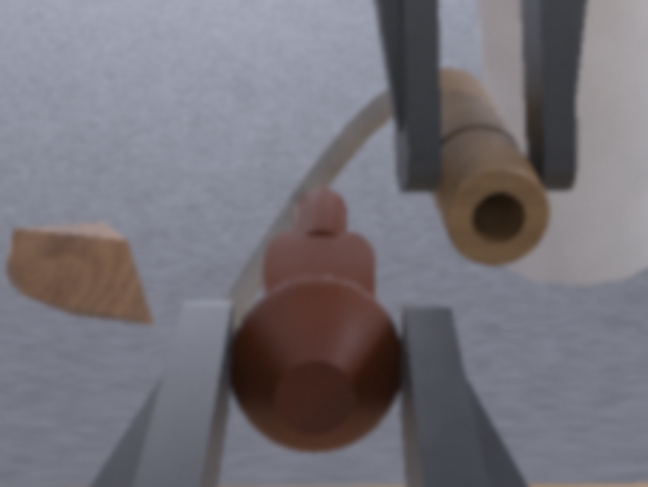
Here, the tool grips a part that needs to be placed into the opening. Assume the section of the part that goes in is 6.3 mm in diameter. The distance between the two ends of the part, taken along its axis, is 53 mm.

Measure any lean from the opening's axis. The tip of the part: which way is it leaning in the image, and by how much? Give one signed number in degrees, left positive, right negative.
-4°
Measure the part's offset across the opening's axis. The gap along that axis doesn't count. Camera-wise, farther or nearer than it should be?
Nearer
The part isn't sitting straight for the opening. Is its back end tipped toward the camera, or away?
Toward
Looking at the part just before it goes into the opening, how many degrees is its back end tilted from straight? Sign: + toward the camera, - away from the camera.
+7°
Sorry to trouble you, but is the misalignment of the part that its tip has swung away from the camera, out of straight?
Yes
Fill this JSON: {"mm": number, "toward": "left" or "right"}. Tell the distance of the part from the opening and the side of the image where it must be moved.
{"mm": 20, "toward": "right"}
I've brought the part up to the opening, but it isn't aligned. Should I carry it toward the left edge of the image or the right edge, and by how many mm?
The right edge, 20 mm
